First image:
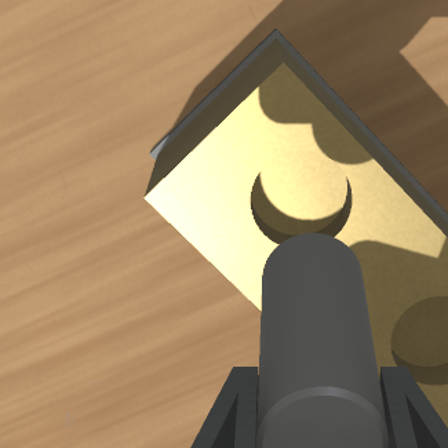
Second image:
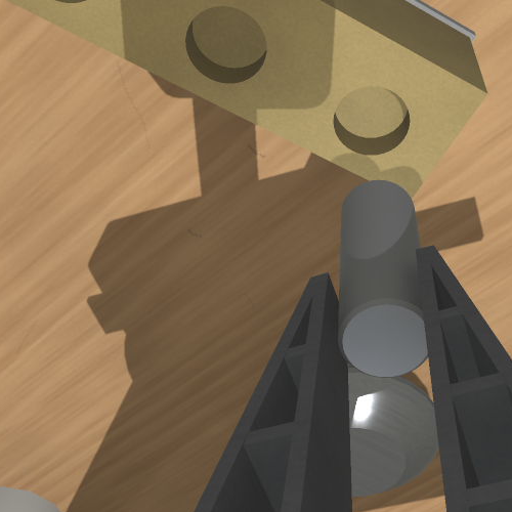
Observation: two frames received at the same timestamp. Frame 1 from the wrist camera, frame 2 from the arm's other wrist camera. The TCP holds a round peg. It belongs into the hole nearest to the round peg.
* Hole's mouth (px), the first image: (301,200)
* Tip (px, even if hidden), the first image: (312,277)
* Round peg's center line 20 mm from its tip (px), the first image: (316,343)
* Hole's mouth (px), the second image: (371,121)
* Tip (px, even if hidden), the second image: (377,212)
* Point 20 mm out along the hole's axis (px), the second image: (373,163)
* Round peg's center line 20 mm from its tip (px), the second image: (381,263)
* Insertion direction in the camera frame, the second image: [0.01, -0.56, 0.83]
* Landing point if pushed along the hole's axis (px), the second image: (374,118)
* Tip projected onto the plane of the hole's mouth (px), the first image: (296,204)
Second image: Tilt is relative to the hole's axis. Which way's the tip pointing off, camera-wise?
Away from the camera.
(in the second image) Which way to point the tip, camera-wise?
Toward the camera.
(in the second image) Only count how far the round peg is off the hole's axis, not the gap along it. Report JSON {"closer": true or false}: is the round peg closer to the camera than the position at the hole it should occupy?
{"closer": true}
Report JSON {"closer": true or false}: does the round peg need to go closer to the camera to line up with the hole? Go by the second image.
{"closer": false}
